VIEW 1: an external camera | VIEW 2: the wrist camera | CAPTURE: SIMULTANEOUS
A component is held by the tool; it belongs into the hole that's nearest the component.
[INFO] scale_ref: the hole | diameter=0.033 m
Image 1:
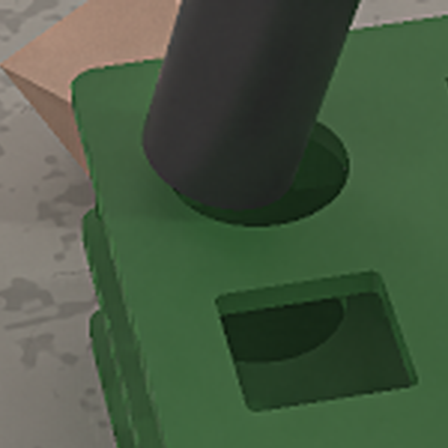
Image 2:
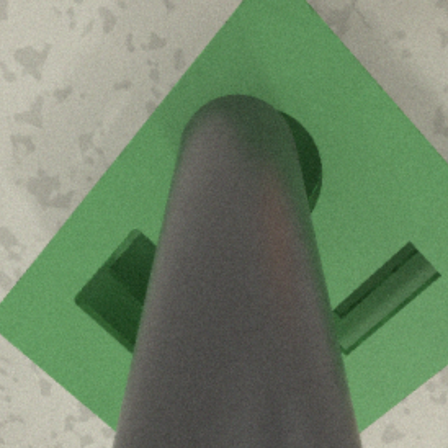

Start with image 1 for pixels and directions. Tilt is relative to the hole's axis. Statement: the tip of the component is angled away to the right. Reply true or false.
false
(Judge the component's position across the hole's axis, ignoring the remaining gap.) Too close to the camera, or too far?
Too close.
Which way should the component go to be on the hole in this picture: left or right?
right
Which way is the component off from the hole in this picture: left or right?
left
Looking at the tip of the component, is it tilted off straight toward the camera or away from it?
Away
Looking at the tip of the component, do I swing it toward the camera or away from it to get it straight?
Toward
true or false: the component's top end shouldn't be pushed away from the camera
false
